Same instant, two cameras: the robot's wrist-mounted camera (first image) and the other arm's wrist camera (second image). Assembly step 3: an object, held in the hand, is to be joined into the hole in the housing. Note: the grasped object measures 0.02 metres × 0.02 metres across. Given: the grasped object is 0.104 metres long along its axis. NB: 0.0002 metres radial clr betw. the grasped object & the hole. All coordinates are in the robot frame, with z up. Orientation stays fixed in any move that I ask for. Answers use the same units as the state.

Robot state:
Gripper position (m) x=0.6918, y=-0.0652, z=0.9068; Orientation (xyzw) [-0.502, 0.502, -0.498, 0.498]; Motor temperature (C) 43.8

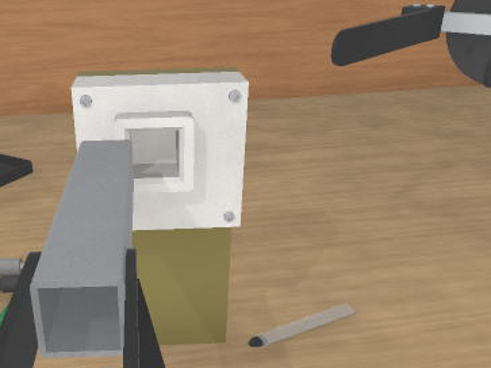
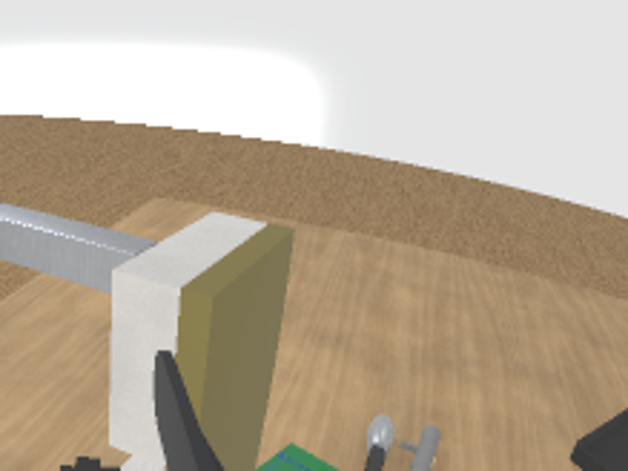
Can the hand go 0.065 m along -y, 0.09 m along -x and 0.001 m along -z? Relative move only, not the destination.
x=-0.0900, y=-0.0650, z=-0.0010
